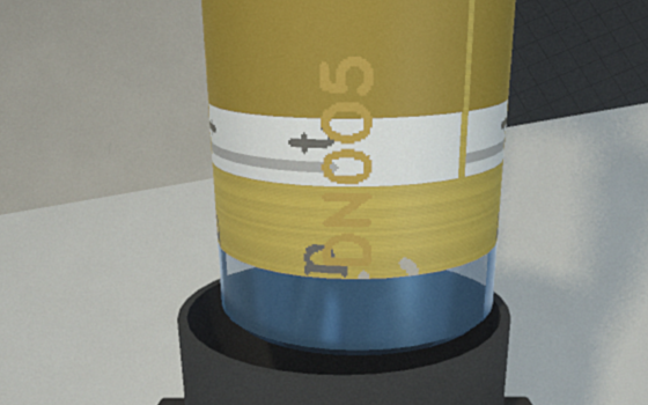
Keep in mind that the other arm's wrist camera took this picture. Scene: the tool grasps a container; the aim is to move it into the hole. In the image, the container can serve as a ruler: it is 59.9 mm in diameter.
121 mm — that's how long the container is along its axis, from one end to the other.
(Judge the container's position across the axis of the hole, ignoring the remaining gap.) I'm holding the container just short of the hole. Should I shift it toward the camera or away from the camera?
I should shift it toward the camera.
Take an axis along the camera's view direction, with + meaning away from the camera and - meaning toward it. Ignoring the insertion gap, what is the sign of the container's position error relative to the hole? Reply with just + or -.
+
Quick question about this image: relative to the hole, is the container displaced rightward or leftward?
It's displaced rightward.
